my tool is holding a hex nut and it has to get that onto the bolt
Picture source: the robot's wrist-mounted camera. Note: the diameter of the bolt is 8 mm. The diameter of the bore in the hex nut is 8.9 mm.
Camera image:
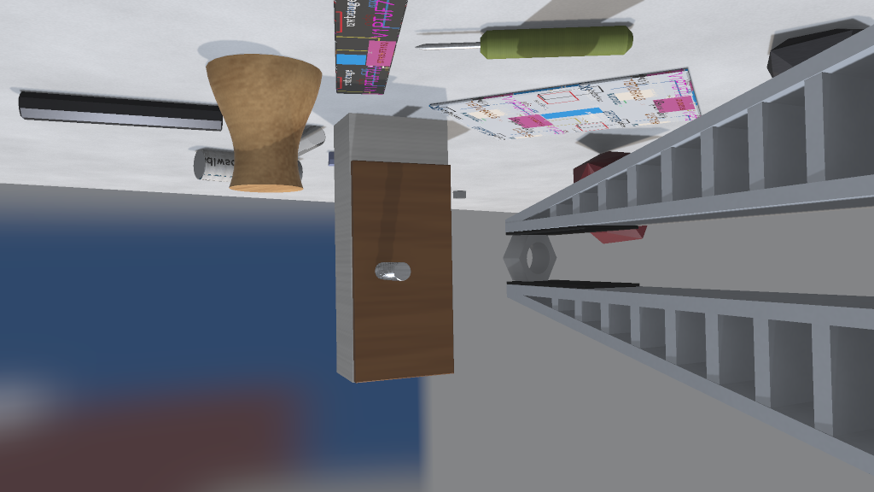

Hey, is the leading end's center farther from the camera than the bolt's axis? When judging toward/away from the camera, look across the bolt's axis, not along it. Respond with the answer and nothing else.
Yes
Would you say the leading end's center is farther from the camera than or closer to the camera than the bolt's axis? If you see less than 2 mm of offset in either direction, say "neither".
Farther
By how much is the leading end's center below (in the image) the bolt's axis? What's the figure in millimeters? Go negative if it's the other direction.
-5
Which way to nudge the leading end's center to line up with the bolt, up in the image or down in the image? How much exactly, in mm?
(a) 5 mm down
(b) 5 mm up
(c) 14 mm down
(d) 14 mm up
a
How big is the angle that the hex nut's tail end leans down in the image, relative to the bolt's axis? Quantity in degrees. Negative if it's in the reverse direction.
1
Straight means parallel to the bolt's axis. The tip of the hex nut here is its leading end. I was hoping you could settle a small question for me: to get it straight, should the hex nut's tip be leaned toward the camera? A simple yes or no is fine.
No
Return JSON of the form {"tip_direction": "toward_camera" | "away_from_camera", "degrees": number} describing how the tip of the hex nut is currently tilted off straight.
{"tip_direction": "toward_camera", "degrees": 13}
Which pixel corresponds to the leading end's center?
(521, 257)
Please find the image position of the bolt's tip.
(402, 271)
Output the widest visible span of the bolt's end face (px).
18 px
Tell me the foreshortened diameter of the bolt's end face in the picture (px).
17 px
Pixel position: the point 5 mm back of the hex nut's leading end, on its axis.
(533, 258)
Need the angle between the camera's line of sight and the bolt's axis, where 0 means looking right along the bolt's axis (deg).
20 degrees
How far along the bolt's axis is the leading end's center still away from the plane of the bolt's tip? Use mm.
91 mm
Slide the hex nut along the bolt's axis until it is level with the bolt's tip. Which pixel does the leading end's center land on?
(409, 259)
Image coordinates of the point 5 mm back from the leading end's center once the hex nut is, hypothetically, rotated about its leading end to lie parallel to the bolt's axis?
(530, 257)
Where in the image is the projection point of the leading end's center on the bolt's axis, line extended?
(512, 275)
